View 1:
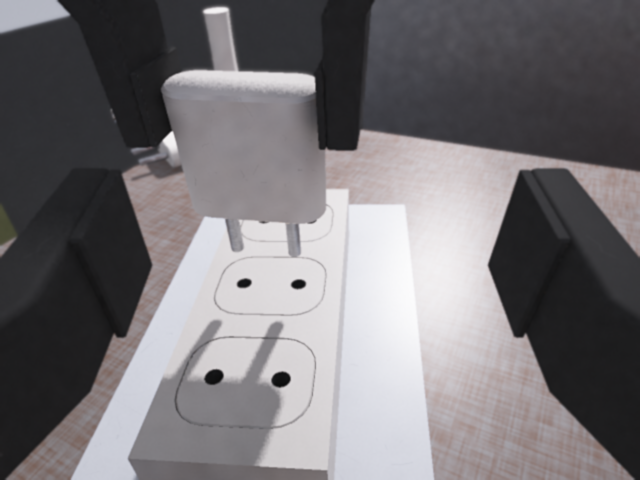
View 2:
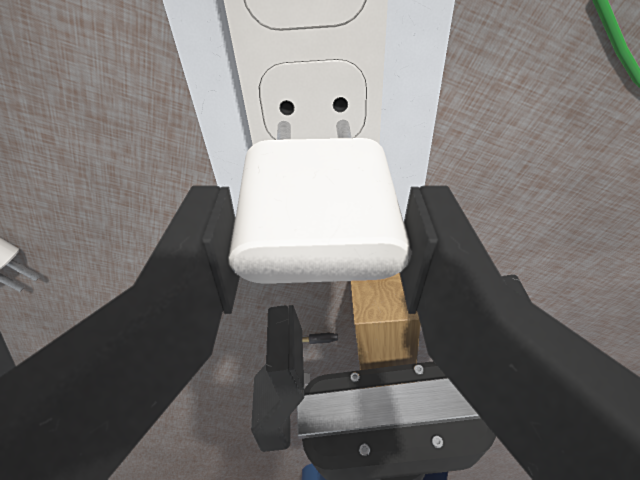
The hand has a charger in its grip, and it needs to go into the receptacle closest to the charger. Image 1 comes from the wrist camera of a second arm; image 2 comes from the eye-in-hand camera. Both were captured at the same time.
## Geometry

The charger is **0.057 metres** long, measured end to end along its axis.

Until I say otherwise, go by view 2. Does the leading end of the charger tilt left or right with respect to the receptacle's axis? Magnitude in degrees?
Left, 3 deg

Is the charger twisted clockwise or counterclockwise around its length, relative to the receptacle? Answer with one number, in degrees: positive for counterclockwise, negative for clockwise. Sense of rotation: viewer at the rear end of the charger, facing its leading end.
-3

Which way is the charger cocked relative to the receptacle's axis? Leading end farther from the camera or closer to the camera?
Closer
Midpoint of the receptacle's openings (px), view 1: (271, 283)
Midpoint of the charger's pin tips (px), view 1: (266, 251)
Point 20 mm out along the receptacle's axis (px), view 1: (264, 236)
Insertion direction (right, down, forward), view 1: [0.05, 0.81, 0.59]
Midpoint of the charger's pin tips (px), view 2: (313, 125)
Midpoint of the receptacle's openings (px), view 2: (313, 106)
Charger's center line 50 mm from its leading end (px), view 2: (319, 240)
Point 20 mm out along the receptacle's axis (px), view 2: (312, 131)
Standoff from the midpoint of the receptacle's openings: 15 mm
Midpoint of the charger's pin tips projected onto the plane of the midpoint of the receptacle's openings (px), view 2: (314, 107)
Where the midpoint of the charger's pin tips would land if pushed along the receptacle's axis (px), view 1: (271, 284)
